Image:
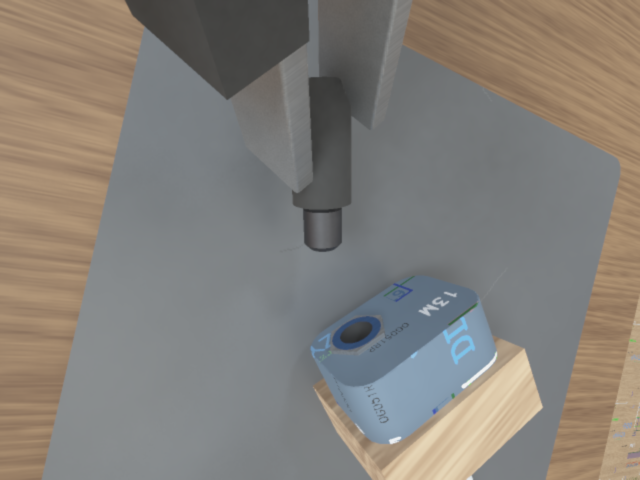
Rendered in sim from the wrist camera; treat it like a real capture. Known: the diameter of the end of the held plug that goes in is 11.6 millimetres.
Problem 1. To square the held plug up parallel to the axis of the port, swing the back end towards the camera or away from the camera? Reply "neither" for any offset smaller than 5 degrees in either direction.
neither
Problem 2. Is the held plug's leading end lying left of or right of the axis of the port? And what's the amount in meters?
0.0018 m right
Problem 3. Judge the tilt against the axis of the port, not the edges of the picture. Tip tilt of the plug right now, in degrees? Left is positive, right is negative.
+21.6°
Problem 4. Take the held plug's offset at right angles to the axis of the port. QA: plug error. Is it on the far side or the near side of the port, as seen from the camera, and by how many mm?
Near side, 4.9 mm
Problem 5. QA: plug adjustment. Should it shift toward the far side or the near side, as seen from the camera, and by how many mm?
Far side, 4.9 mm
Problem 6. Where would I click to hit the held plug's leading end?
[323, 247]
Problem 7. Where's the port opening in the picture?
[356, 332]
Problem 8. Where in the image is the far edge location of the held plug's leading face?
[321, 243]
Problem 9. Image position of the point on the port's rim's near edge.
[360, 341]
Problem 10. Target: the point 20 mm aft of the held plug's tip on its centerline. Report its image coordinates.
[321, 182]
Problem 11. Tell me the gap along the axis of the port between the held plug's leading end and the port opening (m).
0.0343
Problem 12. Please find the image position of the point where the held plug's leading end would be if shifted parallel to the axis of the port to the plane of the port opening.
[364, 337]
